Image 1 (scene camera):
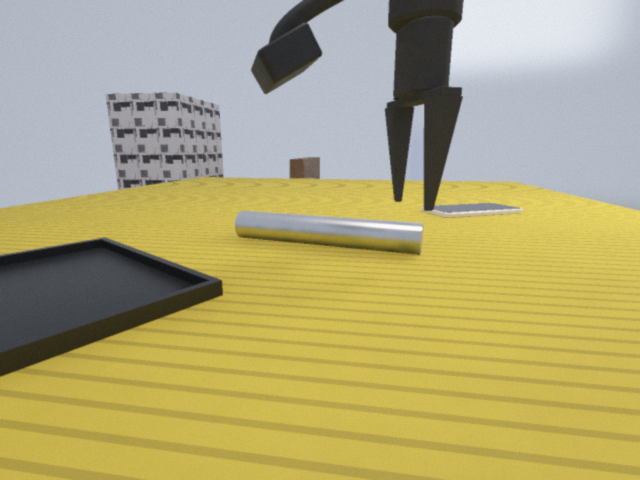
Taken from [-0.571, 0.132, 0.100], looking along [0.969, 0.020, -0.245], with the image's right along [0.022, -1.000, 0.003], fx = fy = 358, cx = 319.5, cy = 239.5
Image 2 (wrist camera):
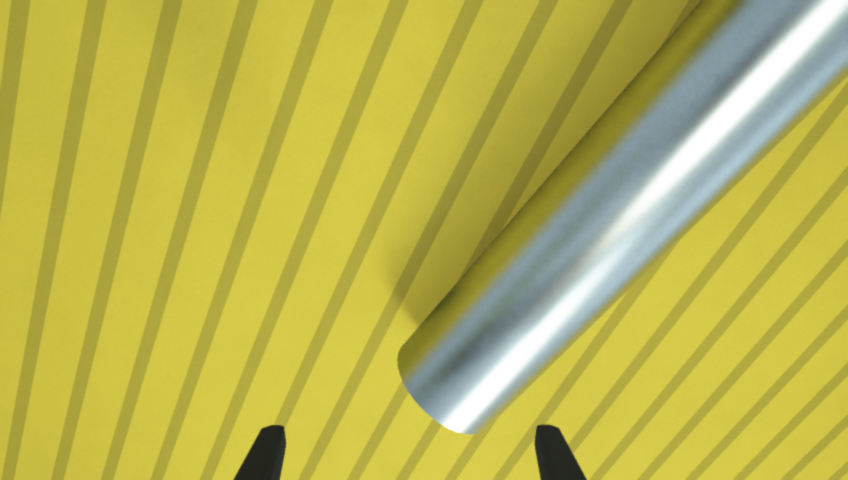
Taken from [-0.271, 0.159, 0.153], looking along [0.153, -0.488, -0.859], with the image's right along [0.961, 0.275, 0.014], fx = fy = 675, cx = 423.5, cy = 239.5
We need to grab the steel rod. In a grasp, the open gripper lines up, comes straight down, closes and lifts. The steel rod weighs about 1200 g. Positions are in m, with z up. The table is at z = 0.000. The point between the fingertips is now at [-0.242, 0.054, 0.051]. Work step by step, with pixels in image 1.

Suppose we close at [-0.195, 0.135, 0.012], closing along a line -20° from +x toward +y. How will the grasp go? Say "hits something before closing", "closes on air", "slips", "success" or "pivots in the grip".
Open fingertips: [314, 239] and [332, 229]
Their height above the table: 0.012 m
Way in: clear.
The fingers overlap it by 0.019 m from their tips.
Width at the pads: 0.031 m
Once gripped, the pads press on it head-on.
Weight: about 1200 g
Center of mass: [324, 231], 0.001 m horizontally from the middle of where it's gripped
The pads can hold that.
Answer: success
